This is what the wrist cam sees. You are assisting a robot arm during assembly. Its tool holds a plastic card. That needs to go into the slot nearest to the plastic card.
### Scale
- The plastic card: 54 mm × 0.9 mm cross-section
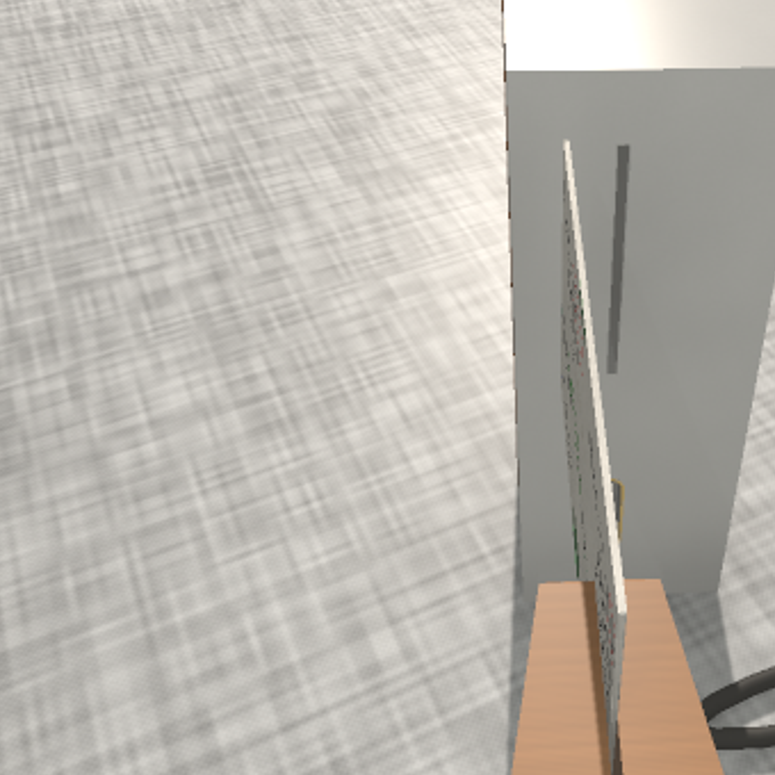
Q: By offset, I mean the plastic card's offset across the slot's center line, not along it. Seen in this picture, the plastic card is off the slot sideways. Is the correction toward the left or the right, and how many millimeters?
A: Toward the right, 9.6 mm
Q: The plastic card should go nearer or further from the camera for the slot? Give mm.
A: Further, 9.6 mm.
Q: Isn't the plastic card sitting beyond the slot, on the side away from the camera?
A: No
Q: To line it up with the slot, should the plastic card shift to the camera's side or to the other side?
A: the other side
